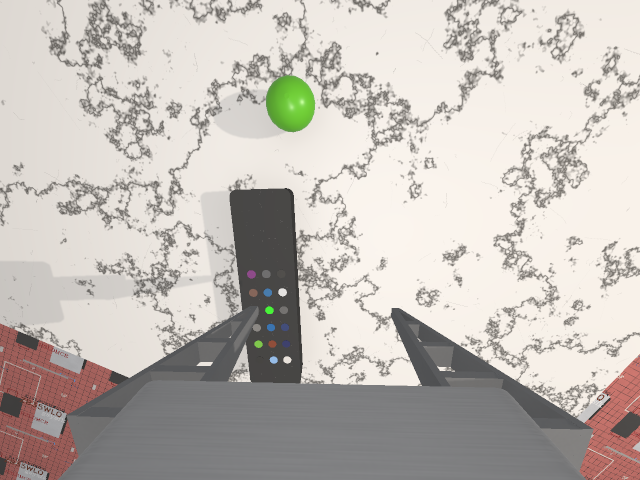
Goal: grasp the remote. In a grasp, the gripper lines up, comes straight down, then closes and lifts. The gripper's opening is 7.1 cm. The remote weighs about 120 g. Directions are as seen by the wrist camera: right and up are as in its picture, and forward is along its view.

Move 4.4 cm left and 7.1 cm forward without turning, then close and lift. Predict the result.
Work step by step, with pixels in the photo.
Open fingertips: (228, 284) and (313, 286)
Their height above the table: 1.2 cm
Way in: clear.
The fingers overlap it by 0.7 cm from their tips.
Width at the pads: 4.5 cm
Once gripped, the pads press on it head-on.
Weight: about 120 g
Center of mass: (270, 292), 0.7 cm horizontally from the middle of where it's gripped
The pads can hold that.
Answer: It's held firmly, and lifts cleanly.
